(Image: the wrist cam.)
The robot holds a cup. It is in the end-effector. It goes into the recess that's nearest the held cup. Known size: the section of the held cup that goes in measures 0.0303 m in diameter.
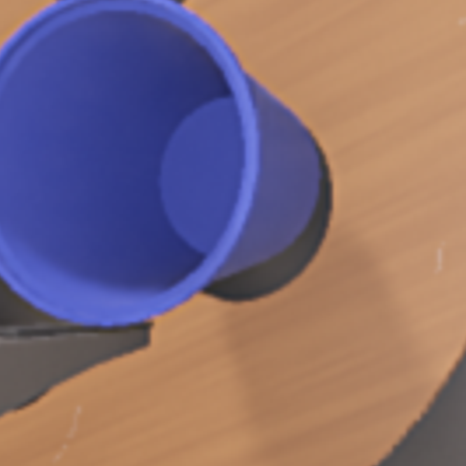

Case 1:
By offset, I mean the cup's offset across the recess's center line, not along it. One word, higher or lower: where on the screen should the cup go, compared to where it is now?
lower
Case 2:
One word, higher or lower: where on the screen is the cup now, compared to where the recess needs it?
higher
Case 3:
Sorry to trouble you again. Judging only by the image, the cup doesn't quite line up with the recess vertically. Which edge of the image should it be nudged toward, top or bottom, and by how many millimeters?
Bottom, 3.8 mm
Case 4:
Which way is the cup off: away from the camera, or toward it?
toward
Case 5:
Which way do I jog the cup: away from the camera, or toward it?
away
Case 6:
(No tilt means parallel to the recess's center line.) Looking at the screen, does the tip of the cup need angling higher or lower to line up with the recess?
Lower
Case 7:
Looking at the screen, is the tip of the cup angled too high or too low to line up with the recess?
Too high
